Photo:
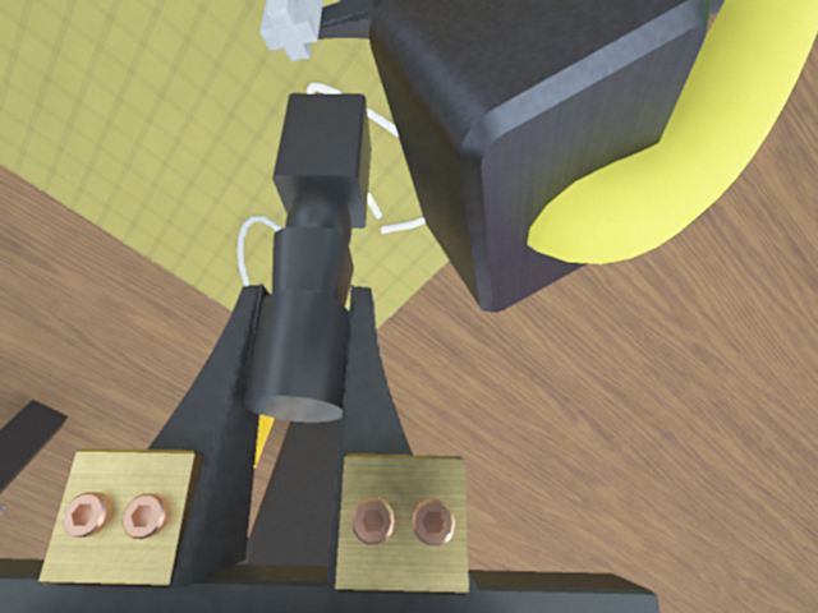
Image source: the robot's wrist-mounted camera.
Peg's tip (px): [288, 39]
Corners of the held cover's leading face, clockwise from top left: [287, 91], [365, 92], [372, 152], [304, 151]
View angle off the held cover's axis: 42°
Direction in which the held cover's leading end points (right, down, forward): [0.02, -0.91, 0.42]
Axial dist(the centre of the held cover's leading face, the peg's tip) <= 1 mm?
No
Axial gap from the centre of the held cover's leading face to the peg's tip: 28 mm
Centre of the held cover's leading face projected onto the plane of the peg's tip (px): [341, 44]
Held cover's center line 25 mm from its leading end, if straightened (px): [323, 211]
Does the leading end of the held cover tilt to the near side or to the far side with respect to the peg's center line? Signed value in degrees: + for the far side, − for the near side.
3
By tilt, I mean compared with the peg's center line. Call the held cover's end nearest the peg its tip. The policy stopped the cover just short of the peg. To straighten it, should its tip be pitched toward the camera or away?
Its tip should be pitched toward the camera.
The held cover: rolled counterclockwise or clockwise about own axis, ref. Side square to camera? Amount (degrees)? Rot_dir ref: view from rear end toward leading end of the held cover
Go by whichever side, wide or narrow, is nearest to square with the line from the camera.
15° counterclockwise
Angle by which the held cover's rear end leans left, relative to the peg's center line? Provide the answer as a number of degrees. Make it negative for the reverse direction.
1
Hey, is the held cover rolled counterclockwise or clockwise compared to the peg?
Clockwise
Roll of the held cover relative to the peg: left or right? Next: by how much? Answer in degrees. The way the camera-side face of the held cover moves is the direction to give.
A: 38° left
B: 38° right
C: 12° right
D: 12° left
C
